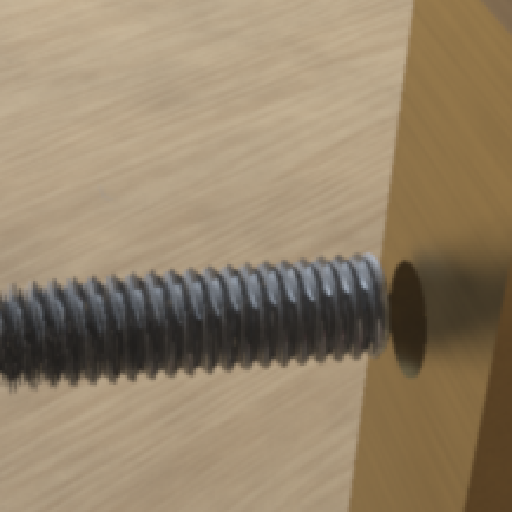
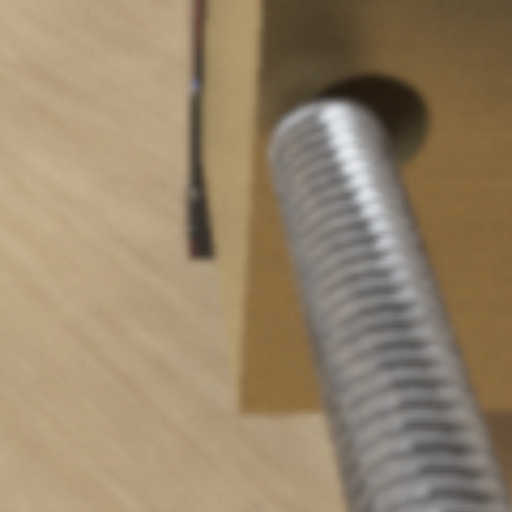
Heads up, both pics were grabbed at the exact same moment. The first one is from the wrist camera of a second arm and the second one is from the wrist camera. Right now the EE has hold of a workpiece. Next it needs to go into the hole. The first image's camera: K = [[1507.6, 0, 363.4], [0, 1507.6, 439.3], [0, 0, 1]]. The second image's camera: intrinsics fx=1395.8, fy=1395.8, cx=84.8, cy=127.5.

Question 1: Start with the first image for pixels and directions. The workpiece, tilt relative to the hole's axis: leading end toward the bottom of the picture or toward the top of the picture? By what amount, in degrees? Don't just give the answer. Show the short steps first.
Leading end at (375, 305)
50 mm back along its center line: (33, 336)
If it were straight, that would be at (32, 326)
The difference has a component of 9.3 px toward the bottom of the picture
At about 7.2 px/mm, that's 9.3 / 7.2 = 1.3 mm
Its tail end leans asin(1.3 / 50) = 1° that way, so its leading end points toward the top of the picture
Answer: up, 1 deg

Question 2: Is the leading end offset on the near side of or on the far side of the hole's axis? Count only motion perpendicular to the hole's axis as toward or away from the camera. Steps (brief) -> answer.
The first image: leading end at (375, 305), hole at (407, 319)
The second image: leading end at (327, 148), hole at (364, 128)
Let g be the gap along the axis, d the offset away from the first image's camera, and s the offset downward in the first image
s ≈ -2.4 mm
In the first image it looks 4.6 mm out along the axis: 0.95 g + 0.31 d = 4.6
In the second image it looks -5.2 mm across the axis (right is positive): -0.97 d + 0.25 s = -5.2
Solving: g = 3.3 mm, d = 4.7 mm
Answer: far side
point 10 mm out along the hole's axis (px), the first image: (341, 324)
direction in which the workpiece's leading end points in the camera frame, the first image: [0.95, -0.11, 0.28]
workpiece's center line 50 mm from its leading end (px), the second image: (409, 440)
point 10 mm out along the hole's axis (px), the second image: (378, 173)
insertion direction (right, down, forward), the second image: [-0.01, -0.57, 0.82]
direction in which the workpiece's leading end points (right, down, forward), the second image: [-0.02, -0.58, 0.81]
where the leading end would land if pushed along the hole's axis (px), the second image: (323, 133)
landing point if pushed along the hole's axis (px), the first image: (396, 304)
